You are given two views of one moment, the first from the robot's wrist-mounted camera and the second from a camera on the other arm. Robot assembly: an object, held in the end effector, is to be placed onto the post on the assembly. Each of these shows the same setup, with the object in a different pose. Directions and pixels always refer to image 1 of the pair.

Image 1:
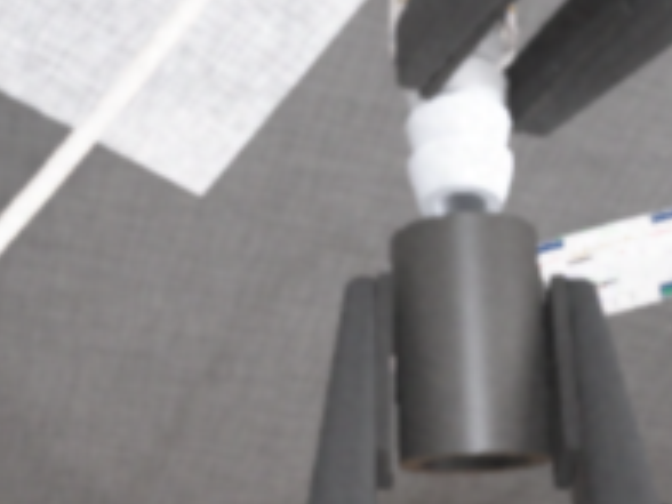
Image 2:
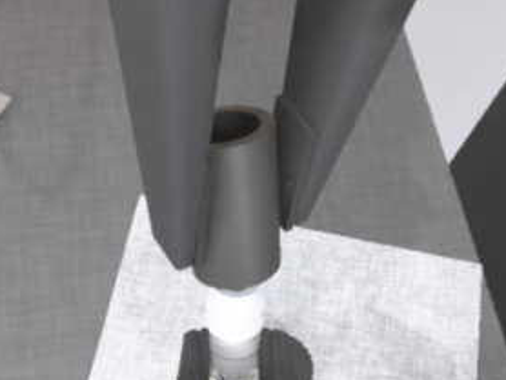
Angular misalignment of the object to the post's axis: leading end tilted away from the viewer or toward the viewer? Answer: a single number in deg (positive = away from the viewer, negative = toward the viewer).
-11.2
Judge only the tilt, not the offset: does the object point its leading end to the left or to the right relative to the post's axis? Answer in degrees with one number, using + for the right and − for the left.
-0.2
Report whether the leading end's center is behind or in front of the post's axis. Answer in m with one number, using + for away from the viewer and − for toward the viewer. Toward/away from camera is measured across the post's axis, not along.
0.000
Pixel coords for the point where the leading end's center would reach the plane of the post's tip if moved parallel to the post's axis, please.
[461, 206]
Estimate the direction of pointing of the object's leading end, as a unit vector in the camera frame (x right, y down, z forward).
[-0.03, -0.97, 0.23]

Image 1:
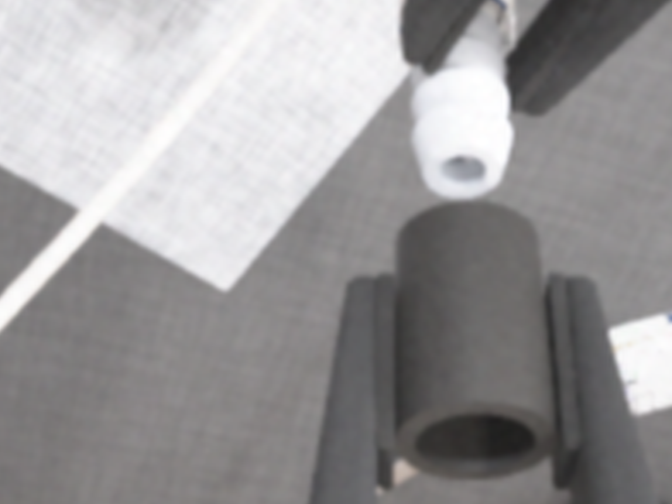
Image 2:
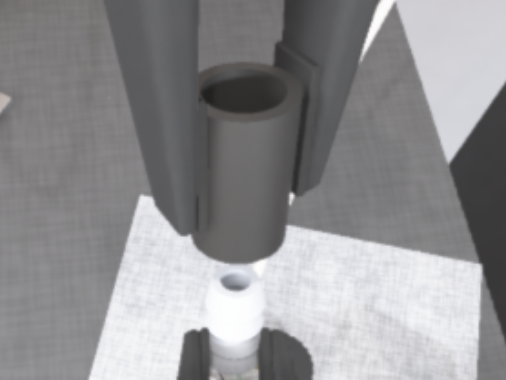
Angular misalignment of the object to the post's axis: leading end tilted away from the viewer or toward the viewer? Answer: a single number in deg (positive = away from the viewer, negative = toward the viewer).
0.0
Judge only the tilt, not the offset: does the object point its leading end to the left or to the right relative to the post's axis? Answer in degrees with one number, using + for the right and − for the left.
0.0
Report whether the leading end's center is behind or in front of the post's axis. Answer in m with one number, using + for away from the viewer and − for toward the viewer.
0.000
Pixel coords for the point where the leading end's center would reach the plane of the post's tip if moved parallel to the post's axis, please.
[462, 171]
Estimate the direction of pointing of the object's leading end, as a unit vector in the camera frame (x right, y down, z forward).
[0.00, -0.84, 0.54]

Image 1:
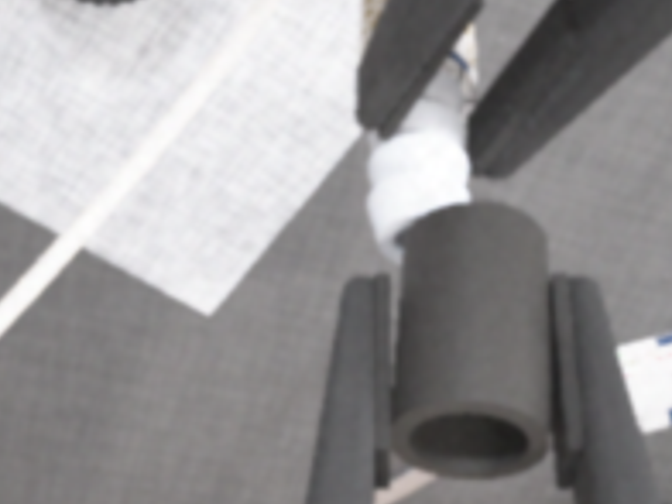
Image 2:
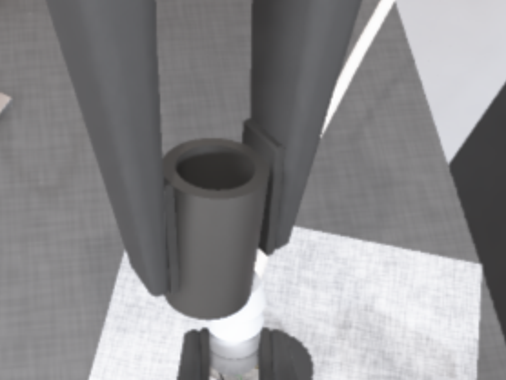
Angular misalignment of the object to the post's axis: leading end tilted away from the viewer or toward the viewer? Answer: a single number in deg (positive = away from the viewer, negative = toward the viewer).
0.4
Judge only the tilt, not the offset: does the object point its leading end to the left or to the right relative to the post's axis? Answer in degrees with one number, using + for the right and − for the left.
3.8
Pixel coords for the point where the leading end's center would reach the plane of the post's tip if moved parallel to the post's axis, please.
[474, 240]
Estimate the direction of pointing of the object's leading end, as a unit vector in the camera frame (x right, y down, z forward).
[0.07, -0.84, 0.54]

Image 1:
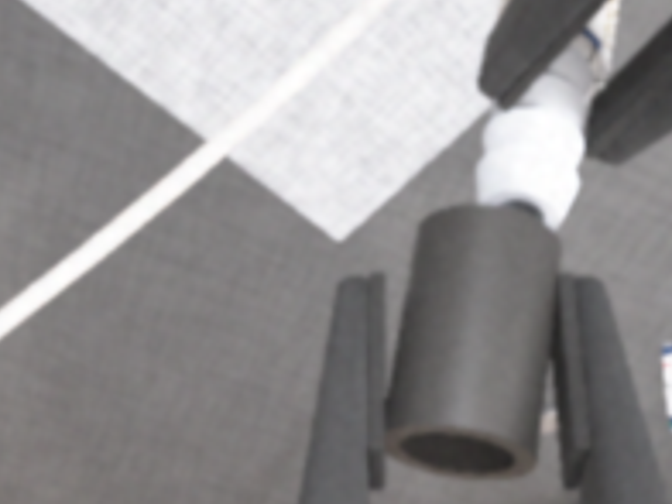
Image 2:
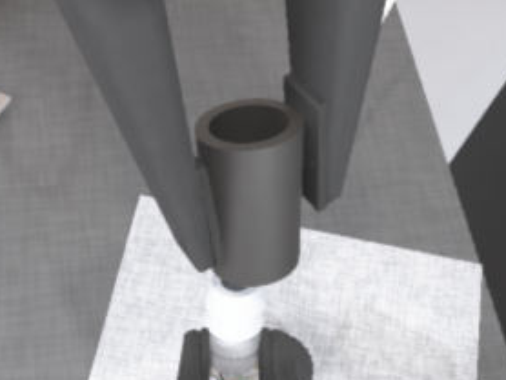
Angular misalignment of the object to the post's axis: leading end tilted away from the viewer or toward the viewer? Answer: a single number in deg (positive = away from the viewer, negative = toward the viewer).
-6.1
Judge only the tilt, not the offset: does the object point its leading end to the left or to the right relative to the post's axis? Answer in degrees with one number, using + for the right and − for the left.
-2.2
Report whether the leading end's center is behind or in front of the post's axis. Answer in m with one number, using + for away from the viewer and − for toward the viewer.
-0.001
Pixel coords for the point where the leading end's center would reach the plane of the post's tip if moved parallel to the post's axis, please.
[495, 204]
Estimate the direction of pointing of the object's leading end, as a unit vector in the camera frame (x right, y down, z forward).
[0.16, -0.91, 0.38]
